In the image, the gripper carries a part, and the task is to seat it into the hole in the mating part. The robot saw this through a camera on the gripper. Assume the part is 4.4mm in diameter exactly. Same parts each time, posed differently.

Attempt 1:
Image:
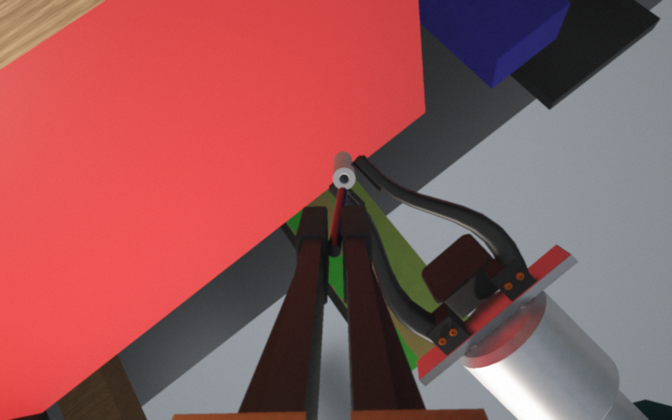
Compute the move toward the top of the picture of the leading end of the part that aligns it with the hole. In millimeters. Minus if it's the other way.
1.0
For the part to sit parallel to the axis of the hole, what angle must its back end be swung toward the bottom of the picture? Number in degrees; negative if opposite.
-3
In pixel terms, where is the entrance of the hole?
(344, 178)

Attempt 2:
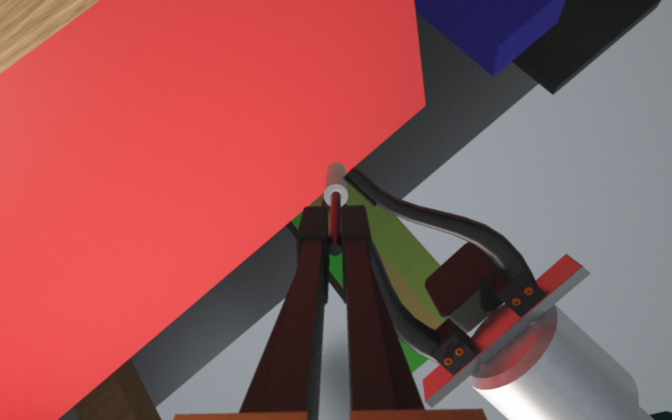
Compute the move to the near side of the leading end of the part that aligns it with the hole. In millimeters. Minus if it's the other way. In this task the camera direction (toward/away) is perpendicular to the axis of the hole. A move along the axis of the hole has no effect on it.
-1.7
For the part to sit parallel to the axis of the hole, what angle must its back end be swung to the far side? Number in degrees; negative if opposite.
0
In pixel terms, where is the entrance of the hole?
(335, 195)

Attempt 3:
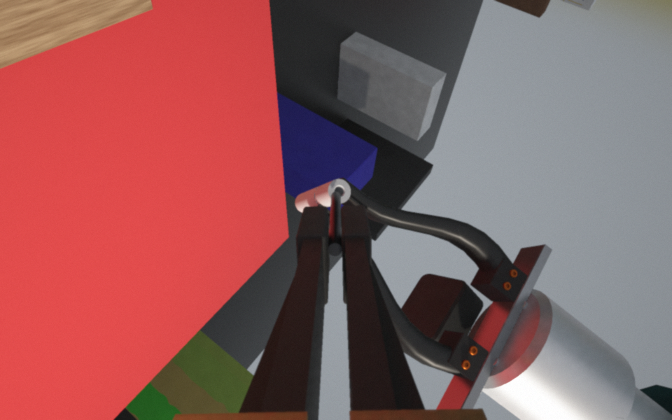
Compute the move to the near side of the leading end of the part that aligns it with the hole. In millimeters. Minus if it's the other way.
-3.6
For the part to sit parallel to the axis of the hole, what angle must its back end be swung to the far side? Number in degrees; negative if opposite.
29
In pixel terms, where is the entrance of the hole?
(339, 191)

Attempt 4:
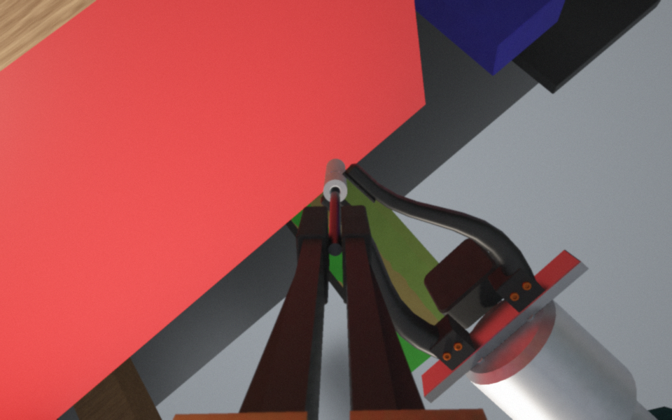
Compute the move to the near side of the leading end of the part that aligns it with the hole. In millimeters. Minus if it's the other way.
0.1
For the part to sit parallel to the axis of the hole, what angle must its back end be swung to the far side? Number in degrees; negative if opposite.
0
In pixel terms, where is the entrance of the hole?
(335, 191)

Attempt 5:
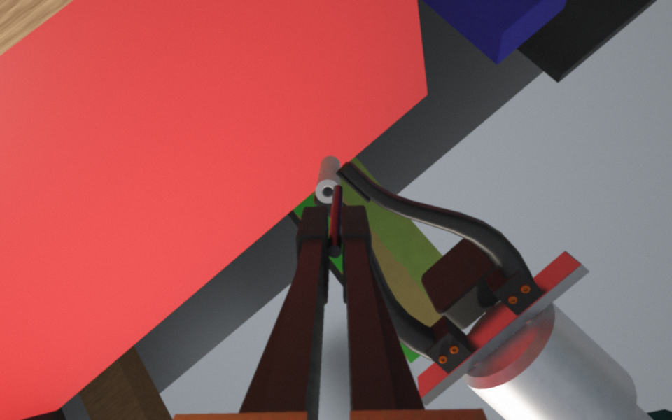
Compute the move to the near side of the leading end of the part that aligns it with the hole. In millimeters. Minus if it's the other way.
-1.9
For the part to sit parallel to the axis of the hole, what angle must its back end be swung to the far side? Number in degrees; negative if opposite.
-2
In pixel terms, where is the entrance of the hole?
(327, 191)

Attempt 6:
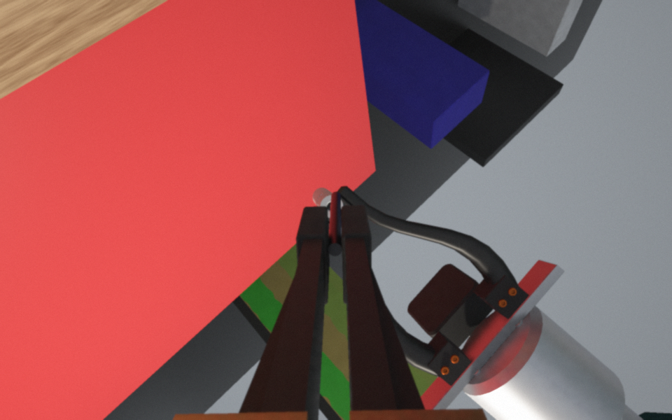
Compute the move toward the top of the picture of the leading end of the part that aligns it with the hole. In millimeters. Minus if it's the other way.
-6.7
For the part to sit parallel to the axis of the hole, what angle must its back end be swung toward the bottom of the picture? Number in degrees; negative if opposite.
-10
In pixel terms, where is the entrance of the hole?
(331, 206)

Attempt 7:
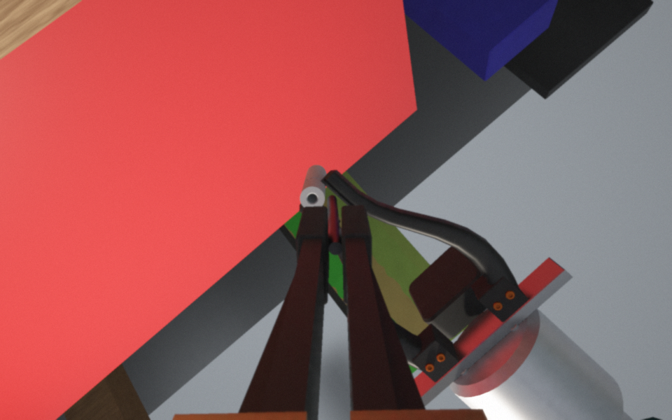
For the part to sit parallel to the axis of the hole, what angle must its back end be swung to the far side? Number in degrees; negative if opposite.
1
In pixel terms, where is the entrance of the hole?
(312, 198)

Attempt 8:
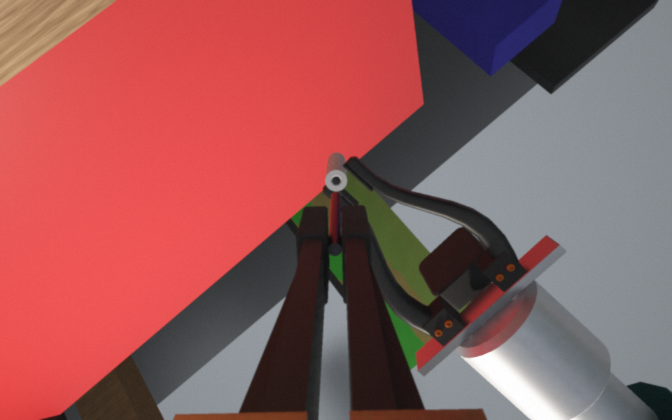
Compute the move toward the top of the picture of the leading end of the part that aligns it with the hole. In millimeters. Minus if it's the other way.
0.0
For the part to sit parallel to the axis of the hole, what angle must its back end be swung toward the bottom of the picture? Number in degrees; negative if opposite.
0
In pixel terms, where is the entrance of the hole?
(336, 180)
